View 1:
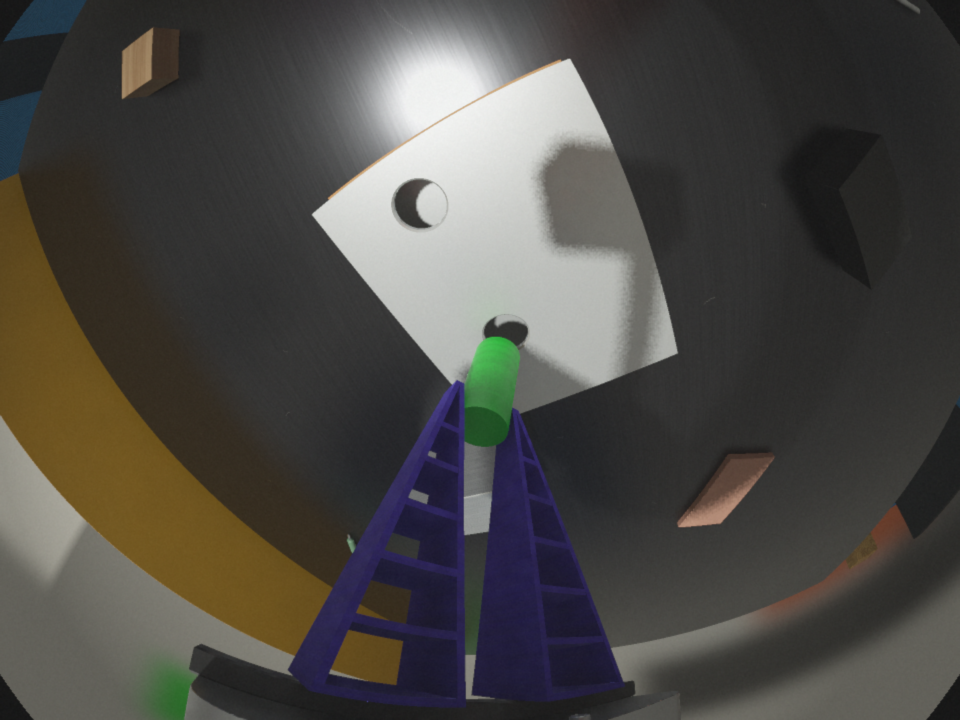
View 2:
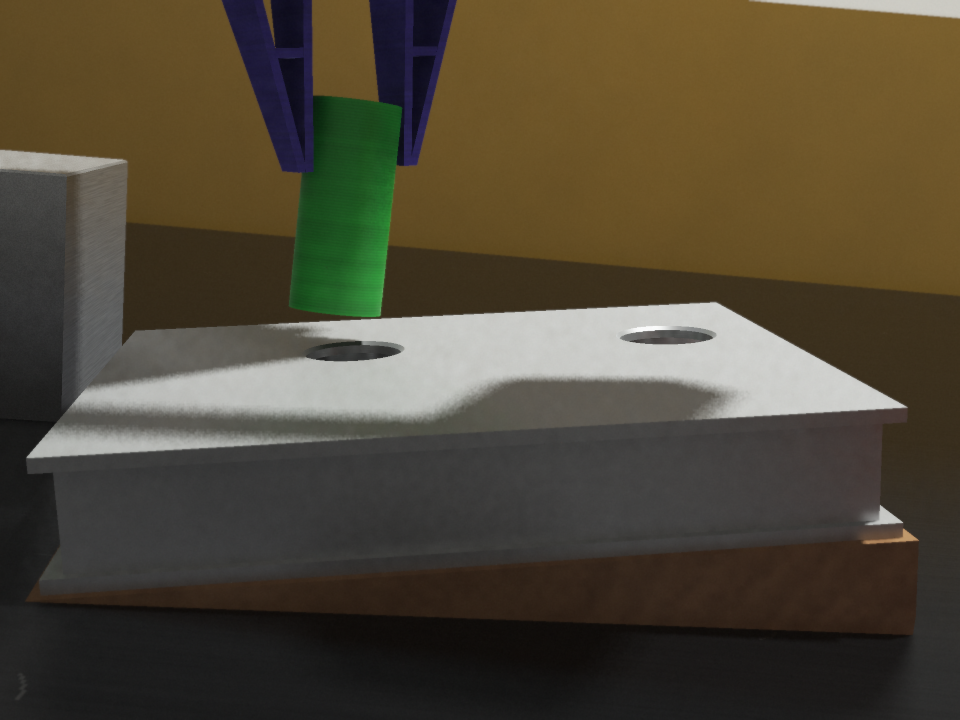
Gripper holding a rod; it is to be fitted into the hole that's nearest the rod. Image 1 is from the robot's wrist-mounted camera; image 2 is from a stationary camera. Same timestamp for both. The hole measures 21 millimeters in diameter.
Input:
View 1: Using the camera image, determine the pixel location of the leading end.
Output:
[497, 356]

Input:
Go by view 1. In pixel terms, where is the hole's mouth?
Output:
[506, 334]

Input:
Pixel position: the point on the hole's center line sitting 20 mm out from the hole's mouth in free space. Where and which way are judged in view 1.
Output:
[507, 362]

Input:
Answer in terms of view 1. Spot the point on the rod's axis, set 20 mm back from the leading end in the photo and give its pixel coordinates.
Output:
[490, 382]

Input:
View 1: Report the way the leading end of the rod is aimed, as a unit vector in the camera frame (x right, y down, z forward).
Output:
[0.18, -0.56, 0.81]

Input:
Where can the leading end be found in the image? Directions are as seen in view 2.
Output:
[334, 310]

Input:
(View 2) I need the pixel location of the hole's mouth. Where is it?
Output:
[353, 350]

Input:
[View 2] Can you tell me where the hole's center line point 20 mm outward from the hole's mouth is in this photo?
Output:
[348, 260]

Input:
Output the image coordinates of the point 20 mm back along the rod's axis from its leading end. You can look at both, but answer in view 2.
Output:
[343, 221]

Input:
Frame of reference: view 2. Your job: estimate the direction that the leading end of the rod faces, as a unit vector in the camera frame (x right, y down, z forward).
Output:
[-0.11, 0.99, 0.11]

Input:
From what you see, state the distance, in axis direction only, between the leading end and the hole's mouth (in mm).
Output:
8.1

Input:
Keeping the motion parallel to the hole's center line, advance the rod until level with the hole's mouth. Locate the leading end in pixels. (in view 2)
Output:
[336, 346]

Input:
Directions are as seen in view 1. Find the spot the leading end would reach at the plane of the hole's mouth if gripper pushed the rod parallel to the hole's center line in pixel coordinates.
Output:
[497, 345]

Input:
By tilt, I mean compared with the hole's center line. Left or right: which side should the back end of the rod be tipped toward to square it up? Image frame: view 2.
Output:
Left

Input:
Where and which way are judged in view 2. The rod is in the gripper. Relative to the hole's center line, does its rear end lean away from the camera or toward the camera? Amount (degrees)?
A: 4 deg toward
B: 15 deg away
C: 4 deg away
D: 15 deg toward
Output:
C

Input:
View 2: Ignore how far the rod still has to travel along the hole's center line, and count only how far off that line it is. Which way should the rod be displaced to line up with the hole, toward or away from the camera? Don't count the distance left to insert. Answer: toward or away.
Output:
toward

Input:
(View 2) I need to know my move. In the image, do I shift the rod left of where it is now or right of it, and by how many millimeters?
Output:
Right of it, 3.7 mm

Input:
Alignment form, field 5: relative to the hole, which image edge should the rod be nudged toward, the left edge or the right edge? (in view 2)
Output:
Right edge
